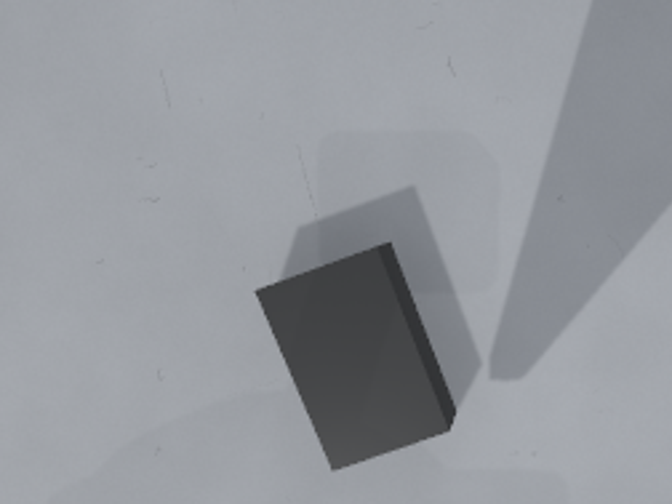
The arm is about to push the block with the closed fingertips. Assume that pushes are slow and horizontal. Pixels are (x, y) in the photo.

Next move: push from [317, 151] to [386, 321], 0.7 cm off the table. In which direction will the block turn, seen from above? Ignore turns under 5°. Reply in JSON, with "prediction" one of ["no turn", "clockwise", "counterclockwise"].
{"prediction": "clockwise"}

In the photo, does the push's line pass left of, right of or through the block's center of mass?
Right of it

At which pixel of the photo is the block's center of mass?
[362, 354]
